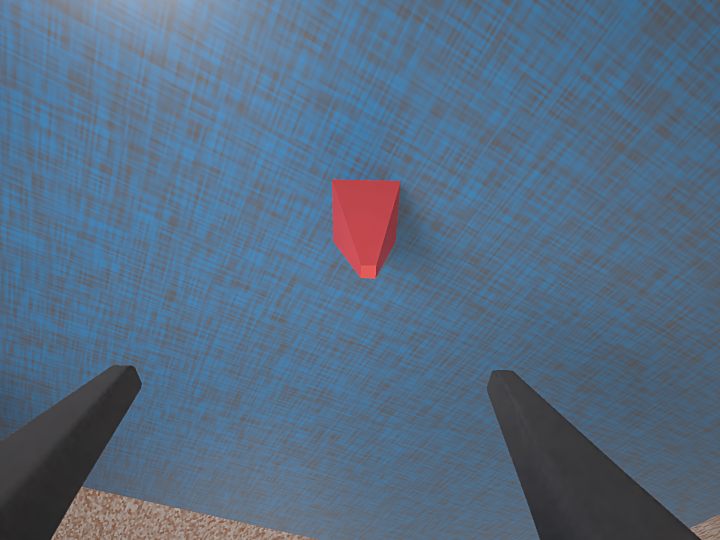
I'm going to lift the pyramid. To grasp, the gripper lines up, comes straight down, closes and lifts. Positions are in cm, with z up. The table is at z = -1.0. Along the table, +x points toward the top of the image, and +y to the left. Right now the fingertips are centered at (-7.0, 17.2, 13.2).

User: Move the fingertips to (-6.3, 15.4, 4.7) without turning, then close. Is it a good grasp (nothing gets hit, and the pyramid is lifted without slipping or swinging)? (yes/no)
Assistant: no
